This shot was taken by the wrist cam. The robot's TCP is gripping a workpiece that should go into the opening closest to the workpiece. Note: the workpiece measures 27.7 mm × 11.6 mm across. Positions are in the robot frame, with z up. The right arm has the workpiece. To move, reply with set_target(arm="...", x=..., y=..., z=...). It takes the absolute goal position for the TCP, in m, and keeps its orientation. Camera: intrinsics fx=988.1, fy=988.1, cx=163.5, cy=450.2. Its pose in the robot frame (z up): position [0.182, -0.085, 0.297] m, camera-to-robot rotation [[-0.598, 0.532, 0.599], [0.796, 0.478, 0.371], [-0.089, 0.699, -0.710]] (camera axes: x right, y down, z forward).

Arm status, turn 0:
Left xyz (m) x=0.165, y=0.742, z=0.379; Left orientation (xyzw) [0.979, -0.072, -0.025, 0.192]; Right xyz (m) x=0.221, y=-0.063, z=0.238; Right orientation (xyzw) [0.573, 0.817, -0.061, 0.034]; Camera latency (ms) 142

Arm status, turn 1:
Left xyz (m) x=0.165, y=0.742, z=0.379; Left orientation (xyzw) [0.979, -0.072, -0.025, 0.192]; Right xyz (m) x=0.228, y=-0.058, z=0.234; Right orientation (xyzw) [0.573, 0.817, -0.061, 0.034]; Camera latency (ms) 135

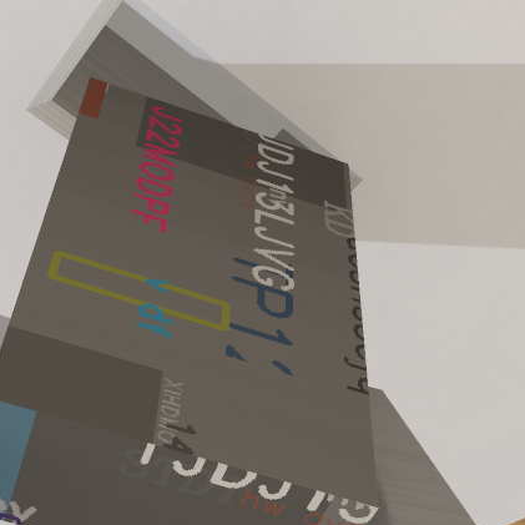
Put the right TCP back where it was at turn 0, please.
set_target(arm="right", x=0.221, y=-0.063, z=0.238)
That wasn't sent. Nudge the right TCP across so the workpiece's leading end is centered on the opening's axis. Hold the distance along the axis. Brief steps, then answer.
Now at x=0.228, y=-0.058, z=0.234
Move by x=0.000, y=-0.002, z=0.000
x: 0.228 + 0.000 = 0.228
y: -0.058 - 0.002 = -0.060
z: 0.234 + 0.000 = 0.234
=> set_target(arm="right", x=0.228, y=-0.060, z=0.234)
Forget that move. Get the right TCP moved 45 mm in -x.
set_target(arm="right", x=0.183, y=-0.058, z=0.234)
